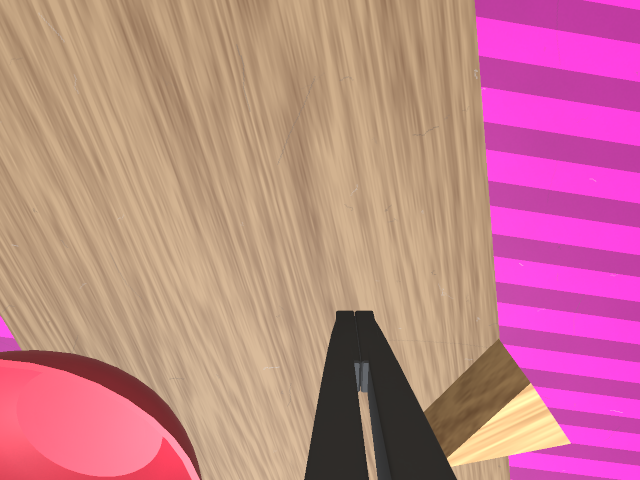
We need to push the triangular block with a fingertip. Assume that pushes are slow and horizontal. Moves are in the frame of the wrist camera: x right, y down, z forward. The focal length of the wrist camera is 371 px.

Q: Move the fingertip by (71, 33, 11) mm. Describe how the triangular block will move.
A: It slides, and turns clockwise by about 55° (seen from above).
